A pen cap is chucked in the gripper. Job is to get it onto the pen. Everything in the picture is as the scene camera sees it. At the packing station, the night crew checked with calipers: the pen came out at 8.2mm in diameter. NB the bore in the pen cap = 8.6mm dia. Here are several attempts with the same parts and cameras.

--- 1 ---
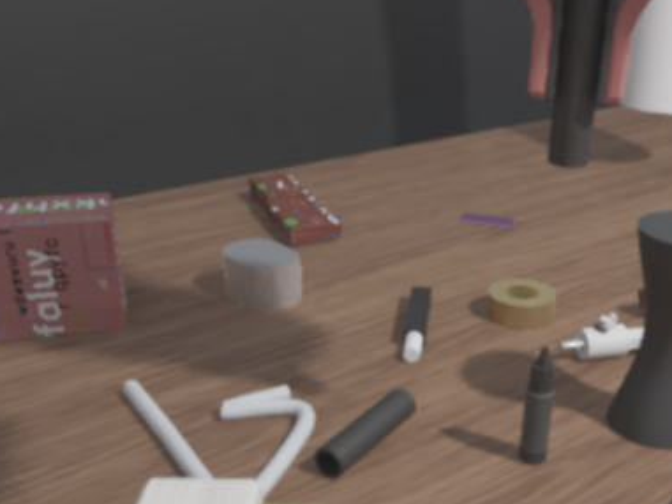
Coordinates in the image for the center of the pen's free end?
(545, 348)

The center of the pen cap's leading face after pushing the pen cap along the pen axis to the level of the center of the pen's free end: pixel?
(545, 348)

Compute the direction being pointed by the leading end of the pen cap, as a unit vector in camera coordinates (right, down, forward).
[-0.03, 0.86, 0.51]

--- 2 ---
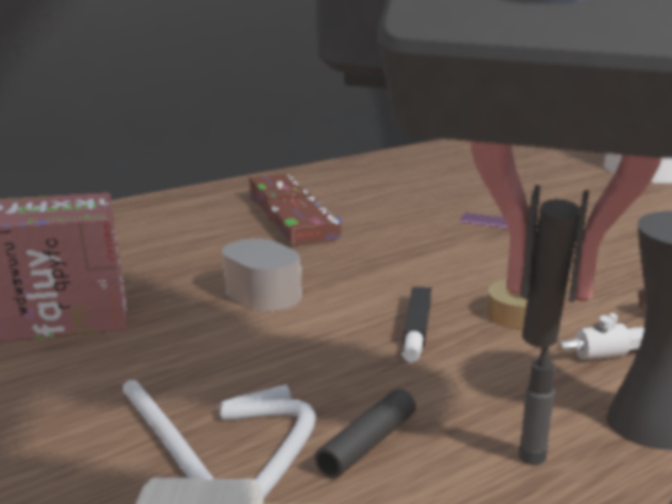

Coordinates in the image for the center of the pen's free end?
(545, 348)

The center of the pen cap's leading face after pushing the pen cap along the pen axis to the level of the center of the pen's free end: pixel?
(538, 347)

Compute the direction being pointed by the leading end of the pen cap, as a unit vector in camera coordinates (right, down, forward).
[-0.04, 0.76, 0.65]

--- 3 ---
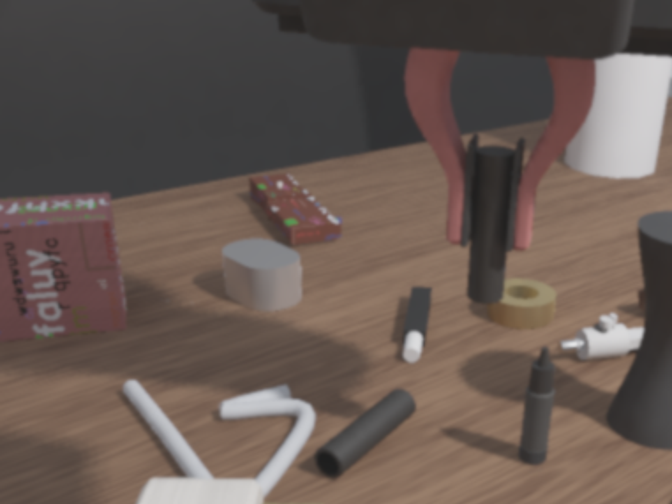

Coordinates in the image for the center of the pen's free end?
(545, 348)

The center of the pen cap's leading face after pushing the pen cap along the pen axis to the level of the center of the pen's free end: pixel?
(481, 339)

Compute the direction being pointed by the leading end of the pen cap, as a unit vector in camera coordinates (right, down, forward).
[-0.03, 0.86, 0.51]

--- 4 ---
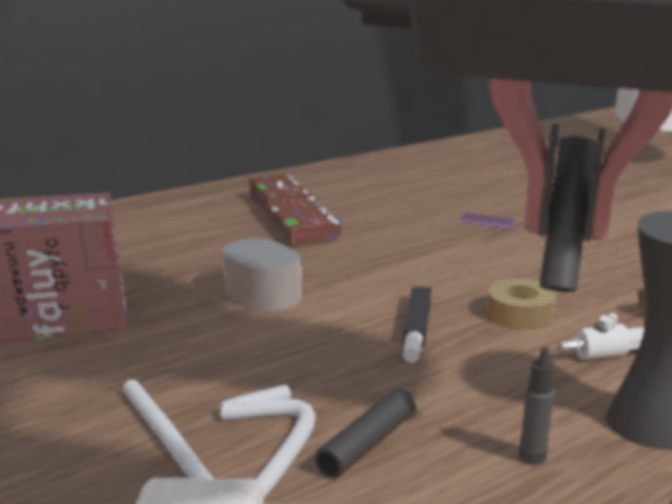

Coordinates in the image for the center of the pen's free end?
(545, 348)

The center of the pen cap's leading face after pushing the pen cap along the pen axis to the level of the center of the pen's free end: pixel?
(550, 348)

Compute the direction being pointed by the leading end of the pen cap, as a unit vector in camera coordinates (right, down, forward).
[-0.14, 0.99, -0.02]
